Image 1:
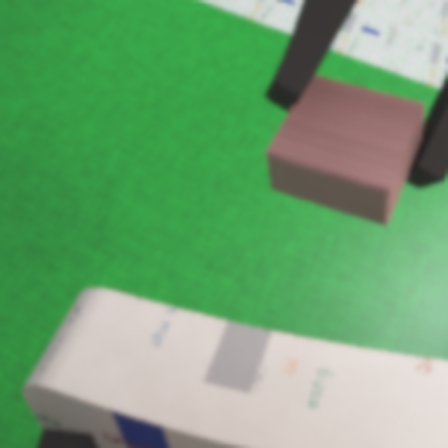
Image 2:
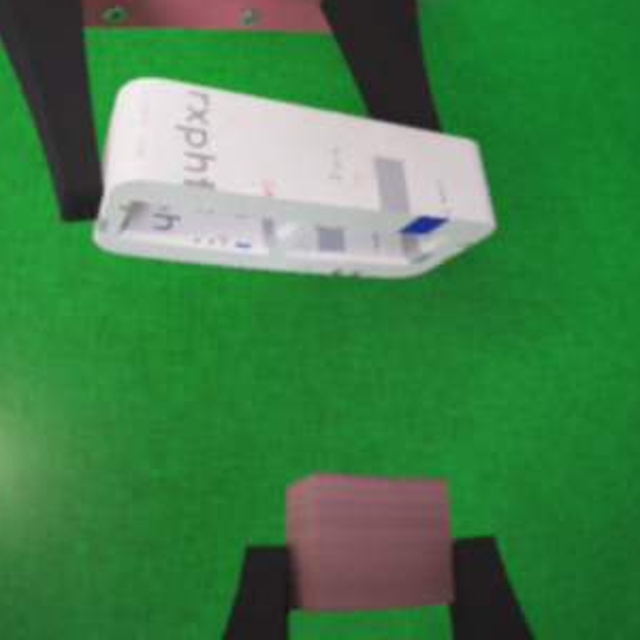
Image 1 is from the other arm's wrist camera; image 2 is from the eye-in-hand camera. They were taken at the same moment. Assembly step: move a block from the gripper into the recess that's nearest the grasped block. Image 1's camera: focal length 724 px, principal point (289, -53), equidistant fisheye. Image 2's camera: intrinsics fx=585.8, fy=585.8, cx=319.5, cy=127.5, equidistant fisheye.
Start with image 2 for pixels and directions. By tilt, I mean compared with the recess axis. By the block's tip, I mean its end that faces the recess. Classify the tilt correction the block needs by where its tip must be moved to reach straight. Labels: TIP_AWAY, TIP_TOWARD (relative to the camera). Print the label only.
TIP_TOWARD

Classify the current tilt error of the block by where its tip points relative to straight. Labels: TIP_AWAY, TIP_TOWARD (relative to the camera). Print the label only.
TIP_AWAY

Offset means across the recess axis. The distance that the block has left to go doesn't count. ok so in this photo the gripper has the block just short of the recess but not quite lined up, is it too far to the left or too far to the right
too far to the left

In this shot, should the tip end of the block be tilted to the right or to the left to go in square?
It should be tilted to the left.

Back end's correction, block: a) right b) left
a

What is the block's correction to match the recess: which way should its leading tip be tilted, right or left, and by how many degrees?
Left, 3 degrees

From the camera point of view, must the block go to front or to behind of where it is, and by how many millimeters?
To behind, 1.6 mm
